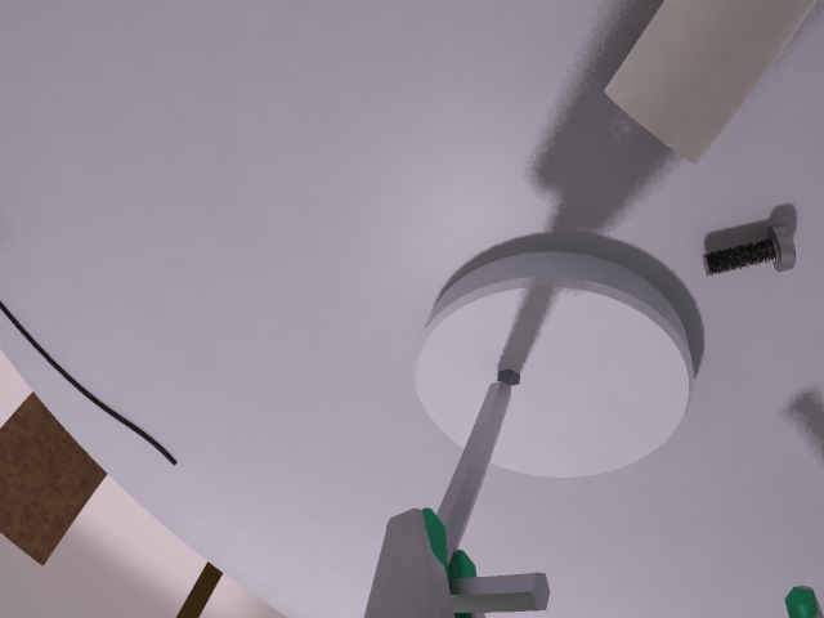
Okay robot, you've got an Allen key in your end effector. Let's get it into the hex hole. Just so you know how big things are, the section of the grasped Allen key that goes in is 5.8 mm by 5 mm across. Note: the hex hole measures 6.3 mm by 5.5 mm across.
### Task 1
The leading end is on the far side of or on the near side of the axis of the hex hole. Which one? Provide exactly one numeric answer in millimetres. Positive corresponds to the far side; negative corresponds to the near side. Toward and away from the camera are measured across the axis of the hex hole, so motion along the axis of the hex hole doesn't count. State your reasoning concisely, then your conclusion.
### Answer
Leading end at [500, 390], hex hole at [508, 377]
Gap along the axis ≈ 4.3 mm
Pushed straight in, it lands at [503, 377]
Its miss has a component of 0.1 px to the far side
Scale that way ≈ 2.88 px/mm
Offset = 0.1 / 2.88 = 0.0 mm
Final answer: 0.0
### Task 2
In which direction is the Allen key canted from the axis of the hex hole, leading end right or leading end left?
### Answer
Right
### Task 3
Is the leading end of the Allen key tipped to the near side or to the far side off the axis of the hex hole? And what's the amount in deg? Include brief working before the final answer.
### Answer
If it were straight, the Allen key would be seen about 48° from end-on
It's seen about 37° from end-on
Its rear end leans 48 - 37 = 11° to the near side, so its leading end points to the far side
Final answer: Far side, 11°
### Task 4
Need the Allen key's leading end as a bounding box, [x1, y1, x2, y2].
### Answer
[490, 380, 511, 399]
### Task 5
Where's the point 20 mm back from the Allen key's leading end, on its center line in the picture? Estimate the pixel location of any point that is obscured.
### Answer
[480, 447]
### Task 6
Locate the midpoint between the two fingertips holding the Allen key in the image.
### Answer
[432, 546]
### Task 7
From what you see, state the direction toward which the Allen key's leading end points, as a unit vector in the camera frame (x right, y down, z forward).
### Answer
[0.36, -0.42, 0.83]
